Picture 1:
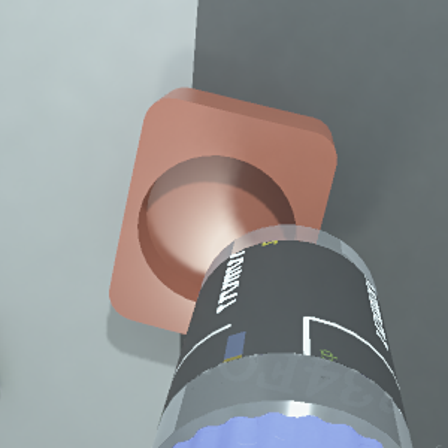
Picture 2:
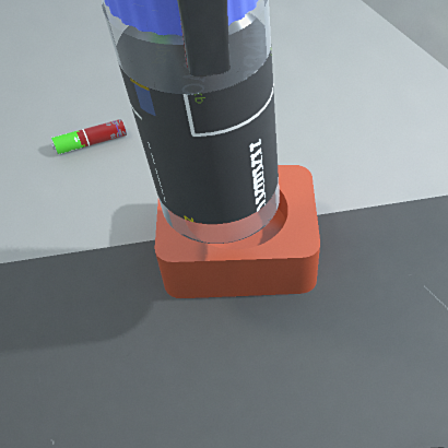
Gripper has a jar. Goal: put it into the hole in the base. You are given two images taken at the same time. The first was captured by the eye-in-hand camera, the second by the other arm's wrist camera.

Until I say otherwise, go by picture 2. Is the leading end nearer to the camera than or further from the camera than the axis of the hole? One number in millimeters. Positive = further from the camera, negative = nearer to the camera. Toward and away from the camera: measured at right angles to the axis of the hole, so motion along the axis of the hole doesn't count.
-27

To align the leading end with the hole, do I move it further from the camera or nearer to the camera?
Further

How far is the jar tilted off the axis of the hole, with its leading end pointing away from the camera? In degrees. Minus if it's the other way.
0.4

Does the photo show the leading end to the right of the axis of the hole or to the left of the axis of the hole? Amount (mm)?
Left, 7 mm

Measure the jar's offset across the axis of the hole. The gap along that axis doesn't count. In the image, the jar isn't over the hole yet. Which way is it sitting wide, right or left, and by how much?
Left, 7 mm

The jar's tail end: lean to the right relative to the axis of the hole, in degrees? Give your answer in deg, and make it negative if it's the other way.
-2.6

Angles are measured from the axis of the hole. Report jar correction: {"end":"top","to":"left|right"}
{"end":"top","to":"right"}
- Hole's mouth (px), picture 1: (216, 233)
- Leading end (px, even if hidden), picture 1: (288, 303)
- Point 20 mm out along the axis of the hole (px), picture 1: (209, 251)
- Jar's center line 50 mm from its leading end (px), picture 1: (285, 391)
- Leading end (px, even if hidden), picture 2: (221, 201)
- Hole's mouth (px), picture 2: (236, 209)
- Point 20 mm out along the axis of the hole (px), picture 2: (234, 181)
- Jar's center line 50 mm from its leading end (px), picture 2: (205, 110)
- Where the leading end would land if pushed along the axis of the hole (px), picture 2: (226, 249)
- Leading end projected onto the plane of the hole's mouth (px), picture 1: (289, 265)
